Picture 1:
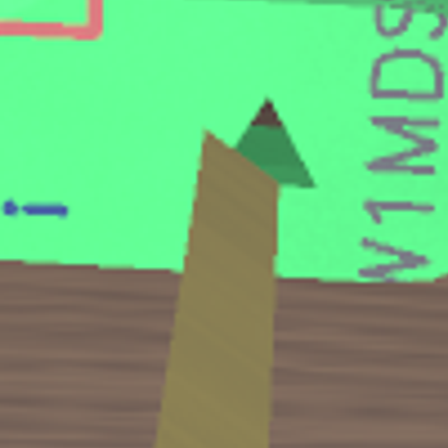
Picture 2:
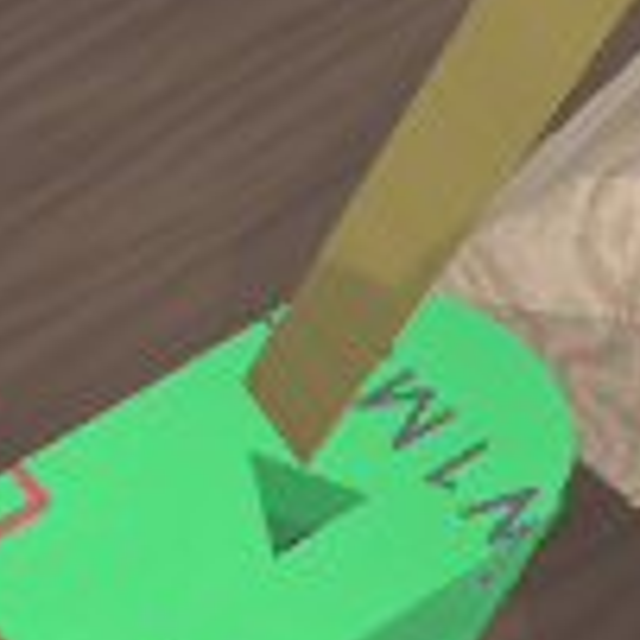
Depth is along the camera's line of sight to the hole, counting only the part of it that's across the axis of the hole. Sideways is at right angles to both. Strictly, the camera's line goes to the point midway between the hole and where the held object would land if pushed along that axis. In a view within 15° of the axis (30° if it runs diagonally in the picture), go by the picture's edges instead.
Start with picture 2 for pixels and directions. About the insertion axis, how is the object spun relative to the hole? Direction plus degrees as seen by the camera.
CCW 24°

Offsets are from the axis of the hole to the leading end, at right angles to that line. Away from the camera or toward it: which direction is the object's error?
Toward the camera.

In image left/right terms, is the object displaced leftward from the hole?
Yes

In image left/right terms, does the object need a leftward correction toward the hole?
No

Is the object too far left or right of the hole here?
left

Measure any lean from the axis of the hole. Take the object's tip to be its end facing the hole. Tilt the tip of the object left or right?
Right
